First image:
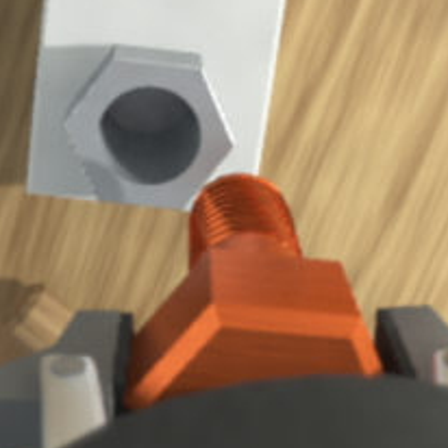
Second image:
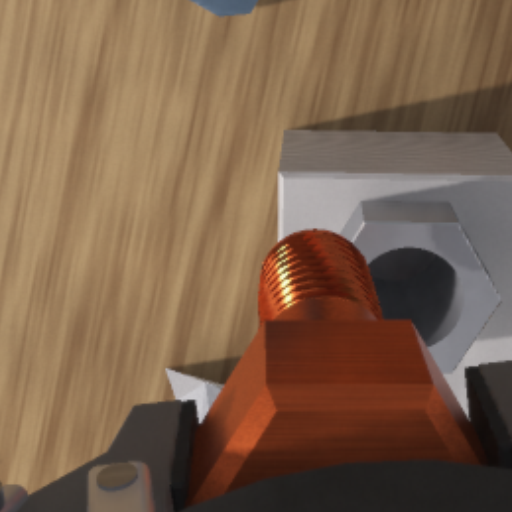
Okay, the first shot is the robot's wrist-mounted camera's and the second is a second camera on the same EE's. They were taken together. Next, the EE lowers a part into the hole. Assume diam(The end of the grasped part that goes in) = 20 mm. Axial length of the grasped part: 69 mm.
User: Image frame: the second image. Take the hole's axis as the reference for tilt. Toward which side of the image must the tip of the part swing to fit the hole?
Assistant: Right
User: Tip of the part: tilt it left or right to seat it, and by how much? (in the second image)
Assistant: Right by 3°
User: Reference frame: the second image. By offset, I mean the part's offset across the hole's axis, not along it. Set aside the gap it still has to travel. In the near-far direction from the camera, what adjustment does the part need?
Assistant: Move it farther from the camera.
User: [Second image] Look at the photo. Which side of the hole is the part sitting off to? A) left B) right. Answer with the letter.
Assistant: A
